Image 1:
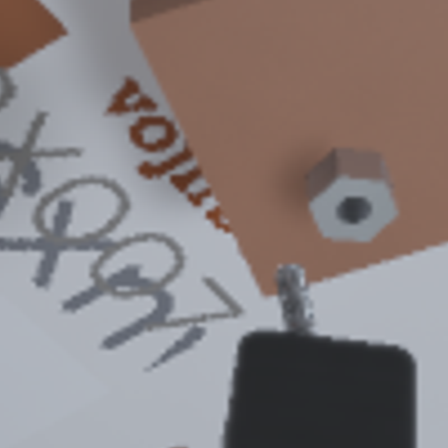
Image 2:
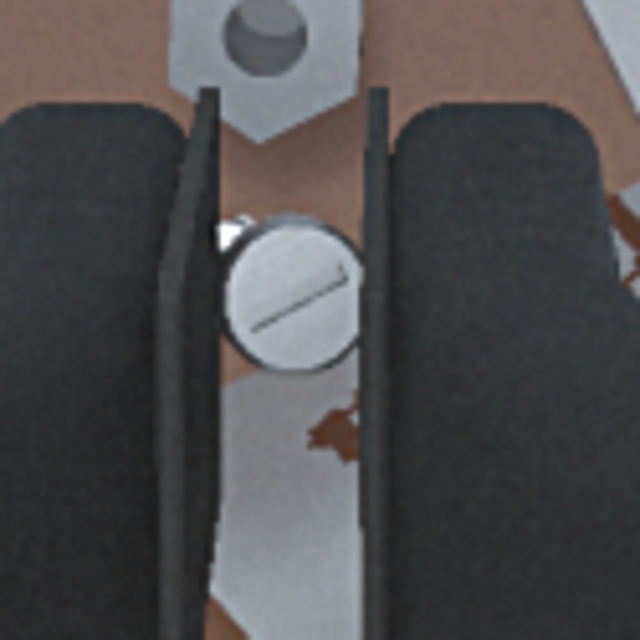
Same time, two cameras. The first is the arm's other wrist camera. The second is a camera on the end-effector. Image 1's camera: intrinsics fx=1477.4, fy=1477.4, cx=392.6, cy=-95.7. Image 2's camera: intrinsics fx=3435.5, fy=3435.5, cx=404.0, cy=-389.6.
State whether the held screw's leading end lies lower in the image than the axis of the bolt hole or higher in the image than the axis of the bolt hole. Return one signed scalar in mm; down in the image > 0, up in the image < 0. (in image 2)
7

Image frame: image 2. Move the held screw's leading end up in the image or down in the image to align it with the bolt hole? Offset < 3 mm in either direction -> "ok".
Up

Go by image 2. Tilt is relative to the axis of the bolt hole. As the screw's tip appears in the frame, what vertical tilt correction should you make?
Tip tilted up

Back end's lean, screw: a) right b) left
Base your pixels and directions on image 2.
a

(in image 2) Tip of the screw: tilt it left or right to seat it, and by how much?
Right by 9°
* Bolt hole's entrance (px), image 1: x=353, y=210
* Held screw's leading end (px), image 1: x=289, y=272
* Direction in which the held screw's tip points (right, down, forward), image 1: [-0.21, -0.63, 0.74]
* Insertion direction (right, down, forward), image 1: [-0.11, -0.50, 0.86]
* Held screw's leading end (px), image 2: x=239, y=253
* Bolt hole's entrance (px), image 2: x=265, y=35
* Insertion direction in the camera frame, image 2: [0.00, -0.03, 1.00]
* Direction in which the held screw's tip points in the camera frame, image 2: [-0.15, 0.10, 0.98]
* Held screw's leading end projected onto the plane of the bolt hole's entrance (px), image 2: x=250, y=202
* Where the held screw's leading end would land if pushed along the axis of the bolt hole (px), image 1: x=284, y=201
